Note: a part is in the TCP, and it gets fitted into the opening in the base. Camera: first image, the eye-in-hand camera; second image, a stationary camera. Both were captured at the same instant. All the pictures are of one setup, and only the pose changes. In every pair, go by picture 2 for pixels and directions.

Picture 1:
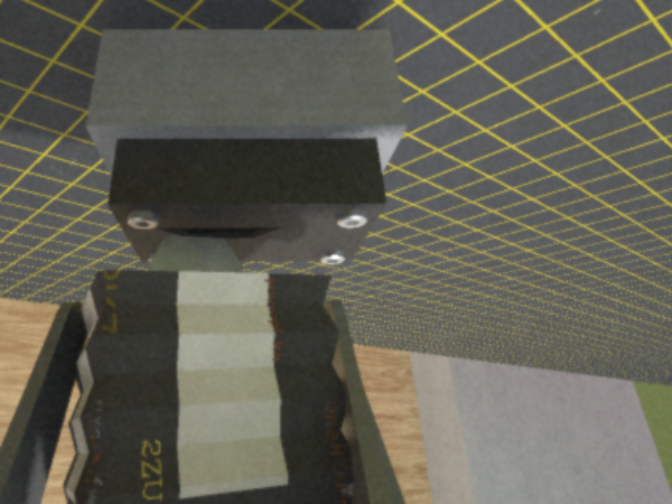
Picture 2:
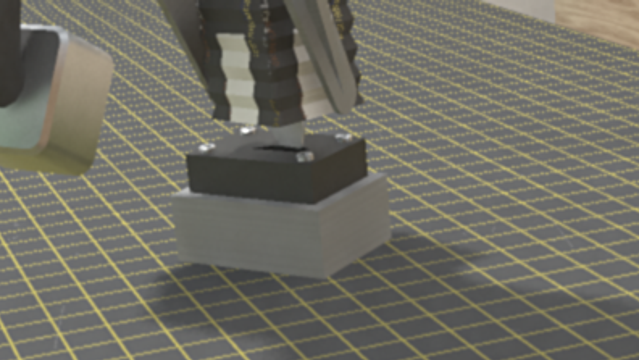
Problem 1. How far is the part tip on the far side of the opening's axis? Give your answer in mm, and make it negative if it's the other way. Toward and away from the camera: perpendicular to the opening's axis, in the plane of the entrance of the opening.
-5.2

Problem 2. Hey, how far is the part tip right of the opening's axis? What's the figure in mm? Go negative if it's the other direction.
2.5

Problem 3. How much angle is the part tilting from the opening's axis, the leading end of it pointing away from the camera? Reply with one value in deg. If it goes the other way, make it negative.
-2

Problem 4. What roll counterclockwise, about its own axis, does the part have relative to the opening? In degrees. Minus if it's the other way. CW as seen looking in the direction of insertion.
-20

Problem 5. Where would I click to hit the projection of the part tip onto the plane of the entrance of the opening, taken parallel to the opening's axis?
[293, 151]

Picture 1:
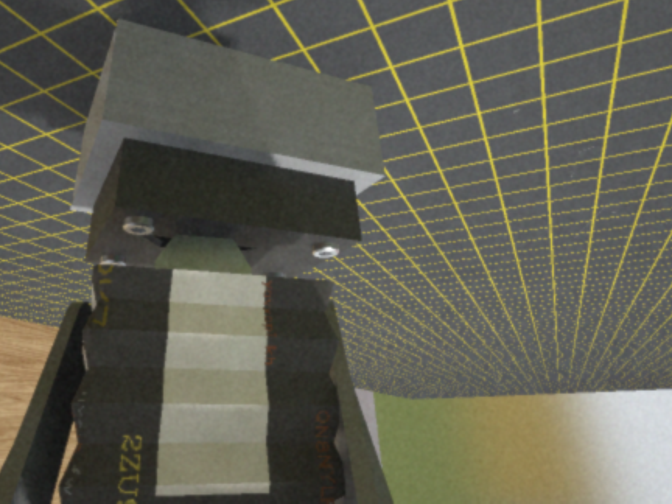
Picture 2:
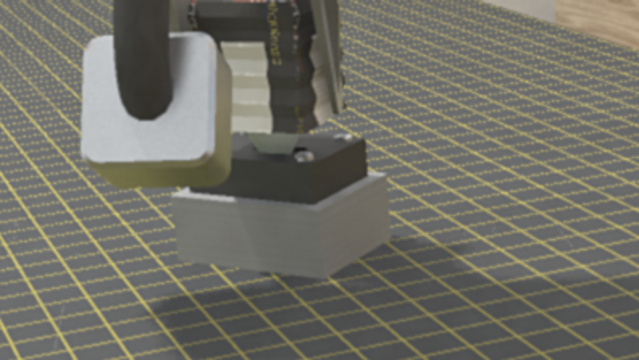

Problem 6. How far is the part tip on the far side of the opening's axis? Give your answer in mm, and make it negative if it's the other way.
-4.9

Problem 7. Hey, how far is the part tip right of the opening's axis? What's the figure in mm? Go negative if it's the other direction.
-3.1

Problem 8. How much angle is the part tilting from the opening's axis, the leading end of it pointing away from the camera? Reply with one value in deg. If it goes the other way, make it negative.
1

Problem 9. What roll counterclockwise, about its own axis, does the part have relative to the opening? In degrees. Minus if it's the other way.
8

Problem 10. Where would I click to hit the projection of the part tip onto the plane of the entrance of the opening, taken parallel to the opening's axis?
[276, 153]

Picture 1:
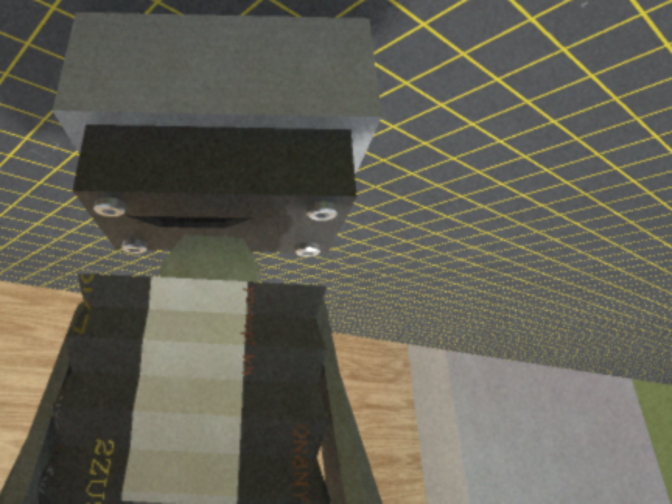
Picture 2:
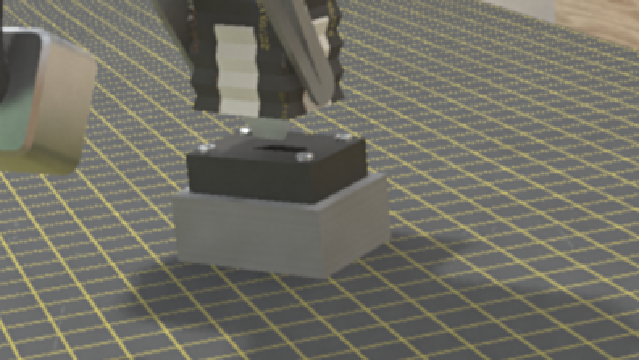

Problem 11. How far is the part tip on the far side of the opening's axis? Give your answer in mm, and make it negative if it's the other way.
1.8

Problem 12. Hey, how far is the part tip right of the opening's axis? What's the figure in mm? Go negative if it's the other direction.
-4.6

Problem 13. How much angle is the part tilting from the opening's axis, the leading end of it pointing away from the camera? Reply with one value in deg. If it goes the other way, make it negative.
0

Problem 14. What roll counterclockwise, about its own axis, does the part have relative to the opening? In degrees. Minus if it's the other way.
0

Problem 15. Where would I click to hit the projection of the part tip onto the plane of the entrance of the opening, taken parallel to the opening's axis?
[271, 148]

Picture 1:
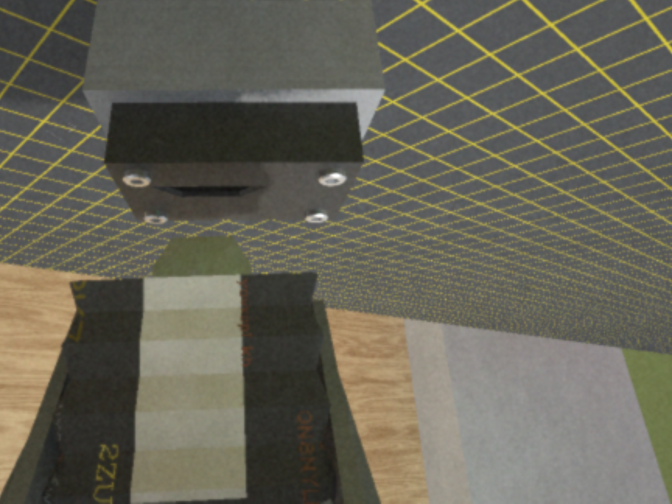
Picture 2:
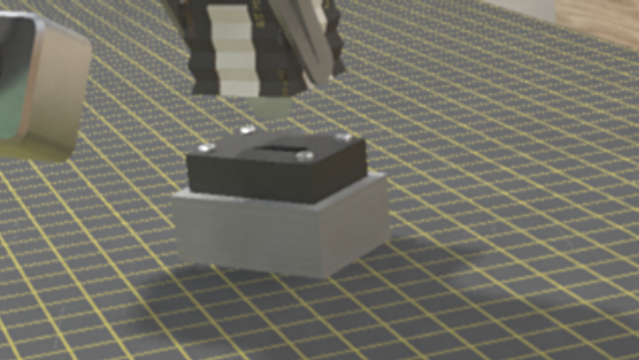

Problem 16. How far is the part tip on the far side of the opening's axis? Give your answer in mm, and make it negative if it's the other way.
-5.5

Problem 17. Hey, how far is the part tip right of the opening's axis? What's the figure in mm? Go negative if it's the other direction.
-2.8

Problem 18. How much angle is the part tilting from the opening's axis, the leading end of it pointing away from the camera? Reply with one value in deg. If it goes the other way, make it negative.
0

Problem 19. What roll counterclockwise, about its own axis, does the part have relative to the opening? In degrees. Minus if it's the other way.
0

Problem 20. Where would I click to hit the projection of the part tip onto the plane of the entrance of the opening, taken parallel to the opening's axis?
[277, 153]

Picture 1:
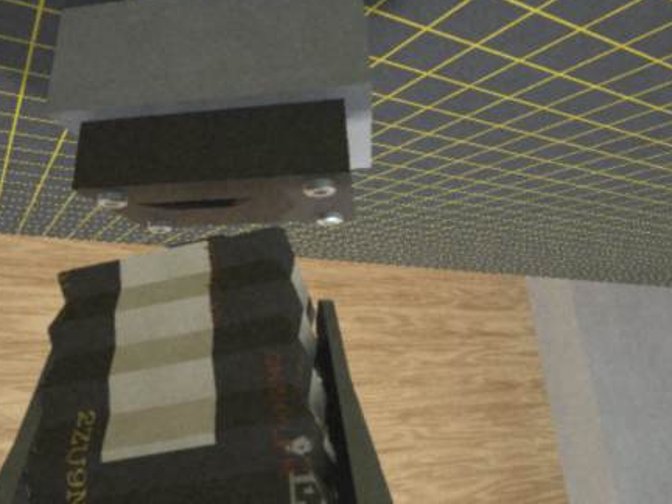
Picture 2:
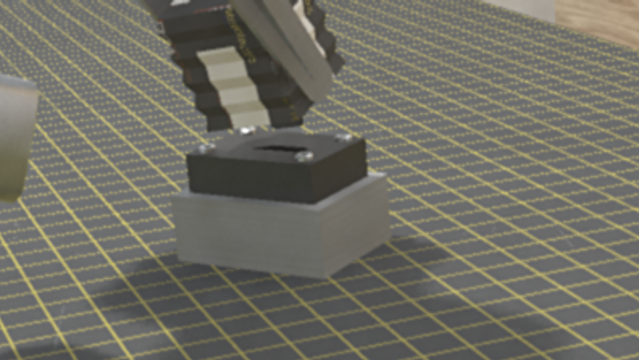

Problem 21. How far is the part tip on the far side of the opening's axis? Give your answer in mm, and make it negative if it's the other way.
2.1

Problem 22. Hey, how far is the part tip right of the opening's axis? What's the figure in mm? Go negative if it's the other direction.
2.3

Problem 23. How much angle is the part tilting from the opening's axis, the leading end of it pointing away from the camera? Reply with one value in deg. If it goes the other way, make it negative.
11

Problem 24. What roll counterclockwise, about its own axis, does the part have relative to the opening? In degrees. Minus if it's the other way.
1

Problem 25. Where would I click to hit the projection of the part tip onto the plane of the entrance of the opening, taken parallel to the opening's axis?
[292, 146]
